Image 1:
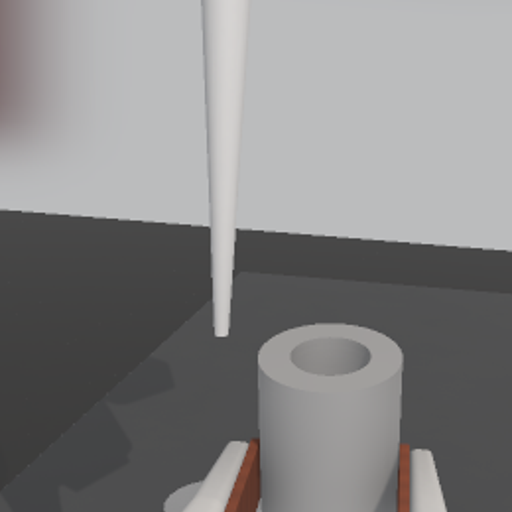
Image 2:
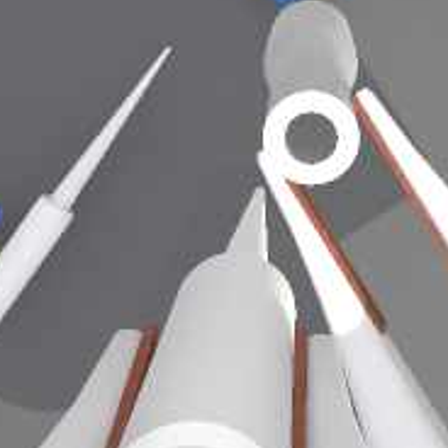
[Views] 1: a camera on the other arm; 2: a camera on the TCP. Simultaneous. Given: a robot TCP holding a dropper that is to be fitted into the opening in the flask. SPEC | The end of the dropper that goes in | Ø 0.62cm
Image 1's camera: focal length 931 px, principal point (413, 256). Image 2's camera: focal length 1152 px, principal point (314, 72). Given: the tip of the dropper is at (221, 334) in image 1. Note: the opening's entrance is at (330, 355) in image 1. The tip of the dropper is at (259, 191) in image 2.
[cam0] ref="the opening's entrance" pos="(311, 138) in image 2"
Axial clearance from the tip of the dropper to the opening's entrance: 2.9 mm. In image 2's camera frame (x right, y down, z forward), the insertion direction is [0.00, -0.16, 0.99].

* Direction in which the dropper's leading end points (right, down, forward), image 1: [-0.08, 0.94, 0.32]
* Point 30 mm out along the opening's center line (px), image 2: (311, 195)
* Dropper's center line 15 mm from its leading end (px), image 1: (223, 172)

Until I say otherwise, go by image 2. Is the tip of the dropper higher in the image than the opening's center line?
No

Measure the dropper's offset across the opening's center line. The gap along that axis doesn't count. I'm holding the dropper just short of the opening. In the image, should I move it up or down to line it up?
up
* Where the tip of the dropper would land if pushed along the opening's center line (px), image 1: (222, 362)

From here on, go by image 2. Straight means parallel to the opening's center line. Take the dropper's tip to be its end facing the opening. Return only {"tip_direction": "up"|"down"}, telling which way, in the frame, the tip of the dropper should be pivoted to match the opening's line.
{"tip_direction": "up"}

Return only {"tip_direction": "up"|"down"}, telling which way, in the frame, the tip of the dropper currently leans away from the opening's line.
{"tip_direction": "down"}
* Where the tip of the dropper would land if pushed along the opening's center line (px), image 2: (260, 185)
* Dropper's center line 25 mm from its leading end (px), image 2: (251, 233)
